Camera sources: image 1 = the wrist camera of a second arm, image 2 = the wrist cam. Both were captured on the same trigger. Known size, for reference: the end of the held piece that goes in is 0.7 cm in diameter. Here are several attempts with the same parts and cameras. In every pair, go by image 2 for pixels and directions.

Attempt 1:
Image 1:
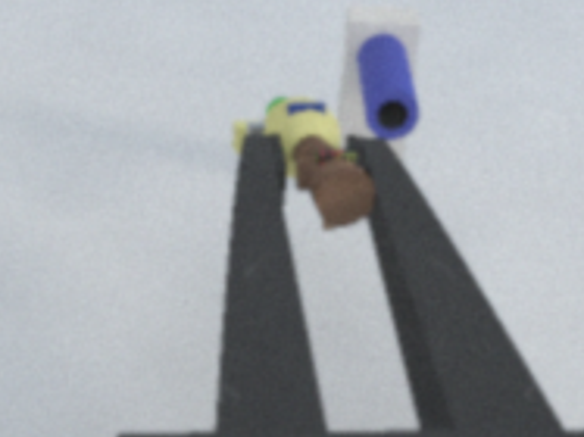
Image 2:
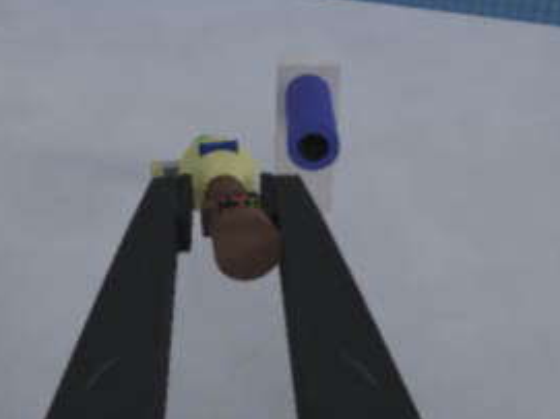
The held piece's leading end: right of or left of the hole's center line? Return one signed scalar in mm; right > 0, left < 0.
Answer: -24.3

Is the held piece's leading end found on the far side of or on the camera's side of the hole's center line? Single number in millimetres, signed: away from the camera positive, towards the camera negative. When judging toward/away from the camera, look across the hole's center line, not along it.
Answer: 0.6

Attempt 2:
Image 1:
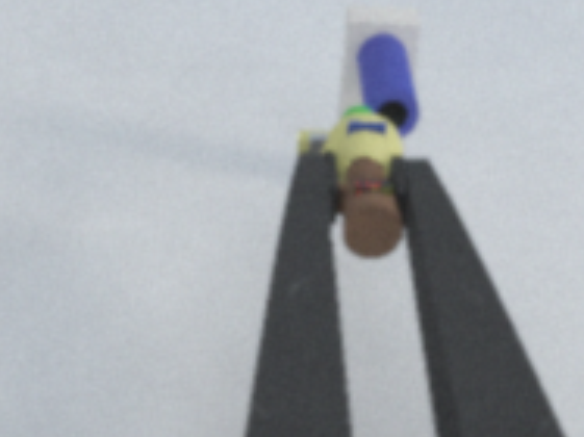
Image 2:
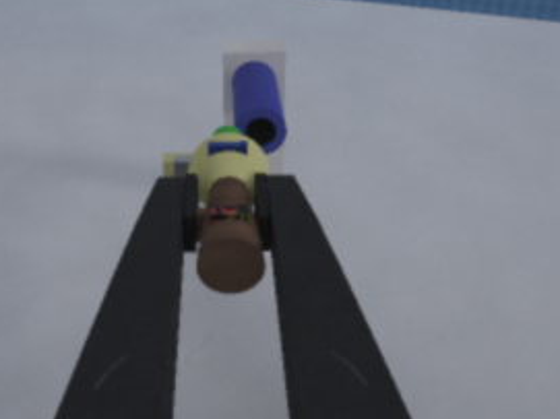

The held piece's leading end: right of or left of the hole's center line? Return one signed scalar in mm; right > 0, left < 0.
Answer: -7.6

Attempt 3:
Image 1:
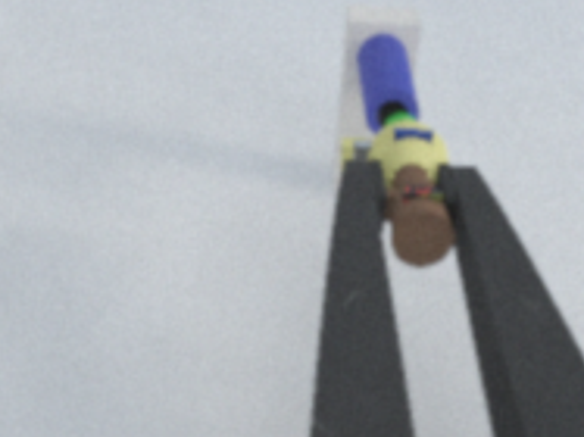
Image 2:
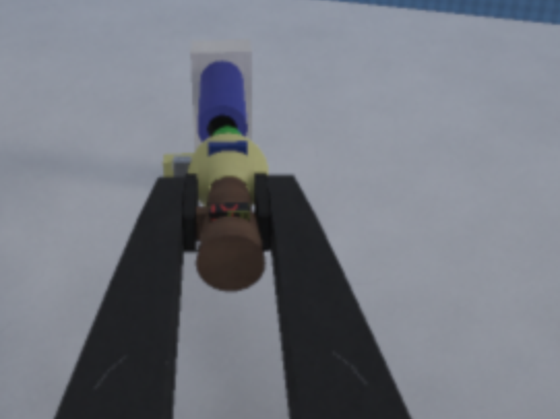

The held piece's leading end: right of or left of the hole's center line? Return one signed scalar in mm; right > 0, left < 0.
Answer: 1.1

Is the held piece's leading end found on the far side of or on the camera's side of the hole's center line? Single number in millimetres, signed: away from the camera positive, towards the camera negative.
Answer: -0.8

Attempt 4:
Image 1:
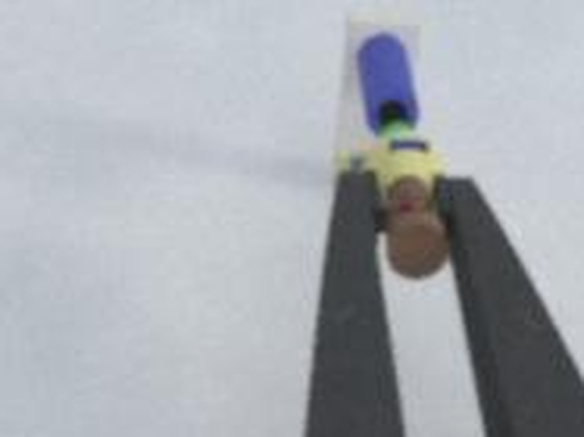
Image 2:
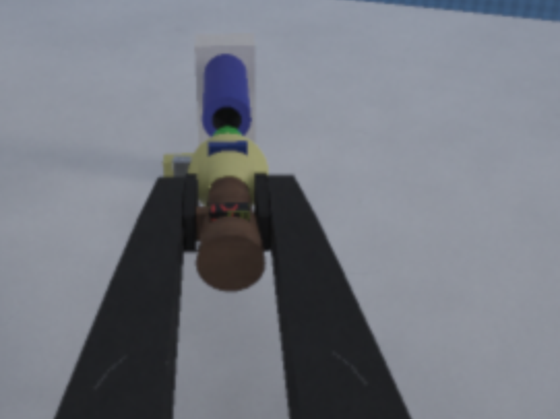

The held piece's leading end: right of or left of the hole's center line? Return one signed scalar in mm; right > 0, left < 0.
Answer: 0.0

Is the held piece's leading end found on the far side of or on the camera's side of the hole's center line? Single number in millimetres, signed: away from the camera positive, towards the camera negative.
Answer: 0.0

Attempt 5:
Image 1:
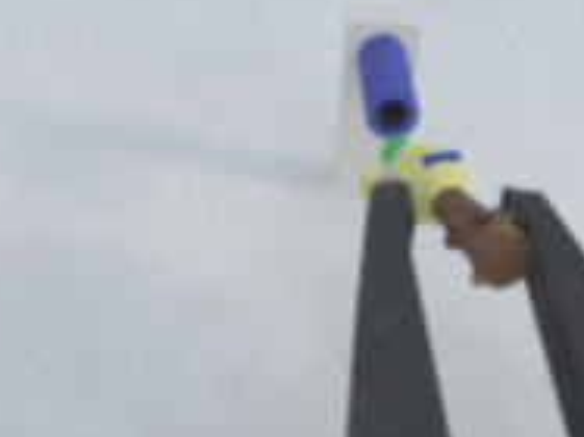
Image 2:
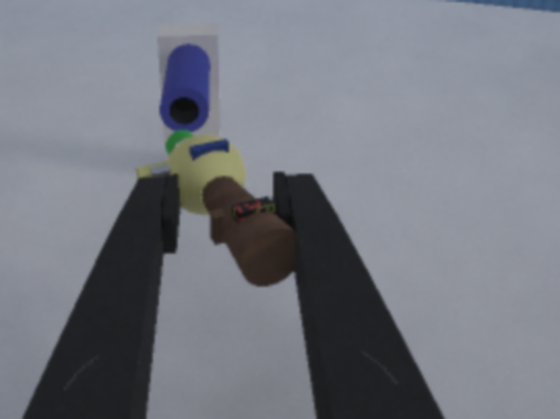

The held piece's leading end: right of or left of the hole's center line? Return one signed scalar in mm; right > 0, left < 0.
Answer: -0.2

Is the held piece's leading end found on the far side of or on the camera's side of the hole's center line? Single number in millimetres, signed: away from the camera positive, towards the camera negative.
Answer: 1.8

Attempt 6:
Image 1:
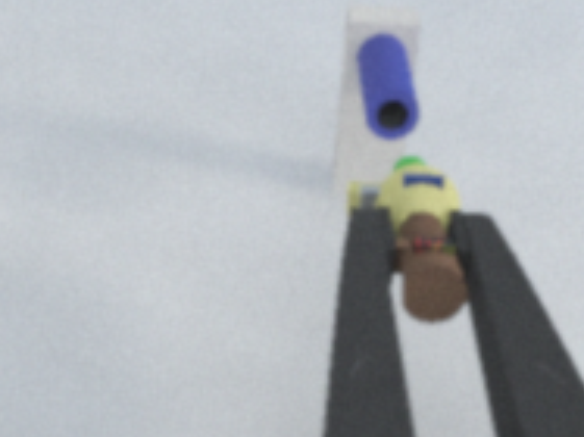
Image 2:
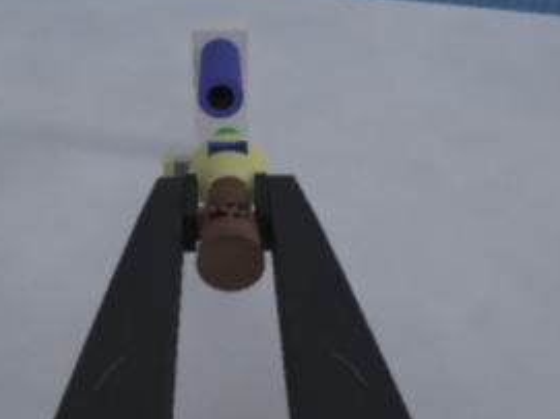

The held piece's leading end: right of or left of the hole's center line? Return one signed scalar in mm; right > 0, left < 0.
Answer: 1.4

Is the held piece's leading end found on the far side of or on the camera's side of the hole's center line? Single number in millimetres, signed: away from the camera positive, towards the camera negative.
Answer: -0.2
